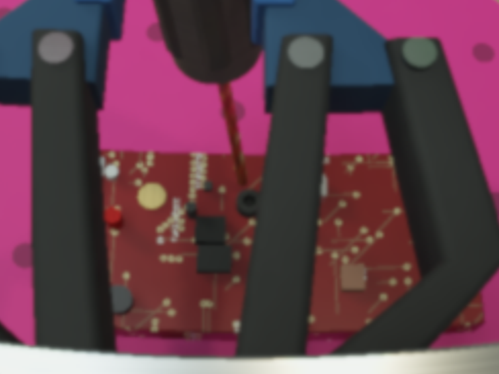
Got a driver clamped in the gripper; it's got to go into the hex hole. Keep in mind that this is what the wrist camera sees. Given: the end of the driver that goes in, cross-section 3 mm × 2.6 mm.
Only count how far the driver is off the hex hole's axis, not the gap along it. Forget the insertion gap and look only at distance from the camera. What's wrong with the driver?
Too far from the camera.
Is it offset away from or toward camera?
Away
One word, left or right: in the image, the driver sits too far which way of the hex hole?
left
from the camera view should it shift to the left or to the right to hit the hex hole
to the right
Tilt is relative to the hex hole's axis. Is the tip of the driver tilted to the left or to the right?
The tip is tilted to the right.
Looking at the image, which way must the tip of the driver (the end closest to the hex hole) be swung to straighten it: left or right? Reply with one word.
left
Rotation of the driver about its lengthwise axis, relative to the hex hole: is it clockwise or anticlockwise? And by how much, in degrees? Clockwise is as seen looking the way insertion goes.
Can't tell exactly from this view: somewhere between 26 degrees clockwise and 21 degrees anticlockwise. I'd look again from closer, or from another side.
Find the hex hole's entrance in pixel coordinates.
(249, 200)
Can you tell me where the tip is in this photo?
(242, 182)
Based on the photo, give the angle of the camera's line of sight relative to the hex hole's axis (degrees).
21 degrees
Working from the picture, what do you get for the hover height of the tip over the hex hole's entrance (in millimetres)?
2.2 mm
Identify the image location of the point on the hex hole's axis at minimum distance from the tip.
(249, 197)
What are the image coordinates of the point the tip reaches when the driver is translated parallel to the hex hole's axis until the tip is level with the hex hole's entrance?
(242, 185)
